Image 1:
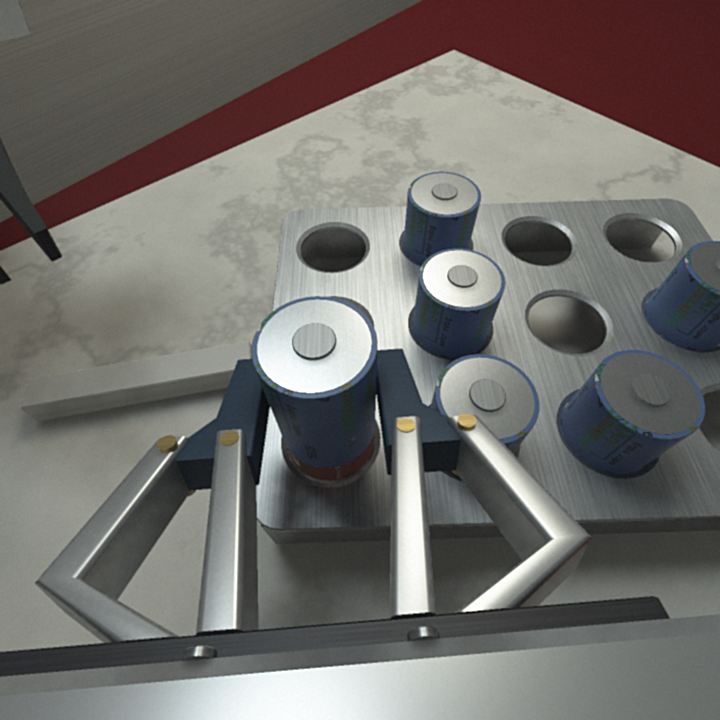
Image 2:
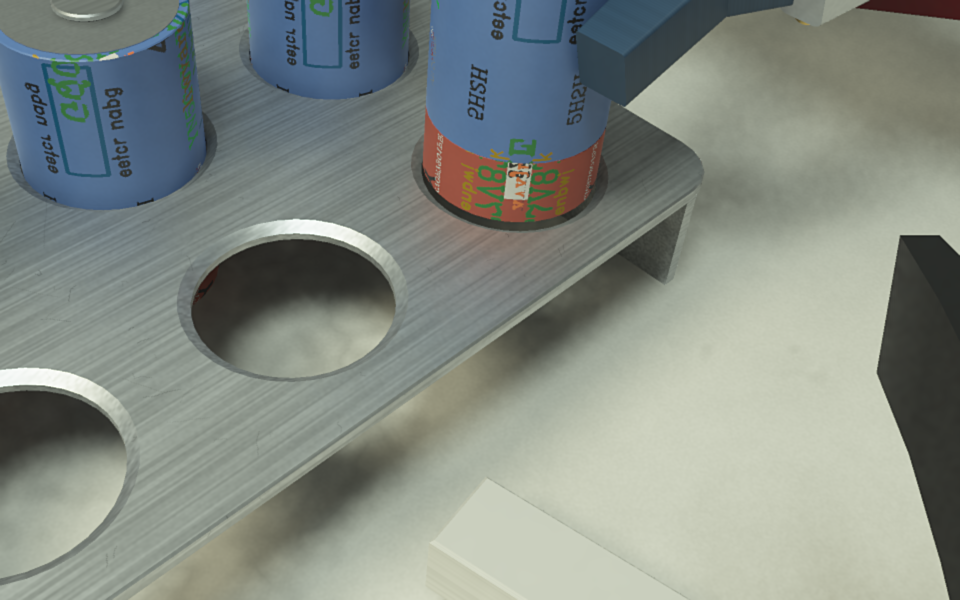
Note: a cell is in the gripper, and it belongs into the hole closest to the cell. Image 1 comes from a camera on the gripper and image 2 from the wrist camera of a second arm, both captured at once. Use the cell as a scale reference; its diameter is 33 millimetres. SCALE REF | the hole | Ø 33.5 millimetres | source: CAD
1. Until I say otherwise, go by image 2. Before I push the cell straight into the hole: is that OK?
Yes. It's lined up and straight, so guide it straight in.
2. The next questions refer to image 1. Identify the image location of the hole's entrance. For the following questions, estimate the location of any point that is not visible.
(330, 438)
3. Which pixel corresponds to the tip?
(331, 437)
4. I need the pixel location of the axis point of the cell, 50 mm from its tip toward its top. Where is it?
(318, 365)
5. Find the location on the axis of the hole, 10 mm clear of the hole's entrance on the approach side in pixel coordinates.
(328, 426)
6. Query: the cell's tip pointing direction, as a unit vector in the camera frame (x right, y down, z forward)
[0.02, 0.55, 0.83]
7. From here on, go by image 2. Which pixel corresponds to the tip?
(509, 165)
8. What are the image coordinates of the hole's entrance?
(510, 166)
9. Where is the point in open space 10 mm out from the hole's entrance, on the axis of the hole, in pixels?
(515, 123)
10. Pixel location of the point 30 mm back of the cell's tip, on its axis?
(526, 27)
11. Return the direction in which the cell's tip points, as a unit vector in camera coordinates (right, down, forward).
[-0.08, 0.70, 0.71]
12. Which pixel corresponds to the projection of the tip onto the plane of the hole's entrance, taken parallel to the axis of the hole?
(509, 166)
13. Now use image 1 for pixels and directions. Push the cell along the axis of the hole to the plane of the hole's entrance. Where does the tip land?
(331, 438)
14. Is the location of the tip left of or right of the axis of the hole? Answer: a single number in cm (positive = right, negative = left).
0.01
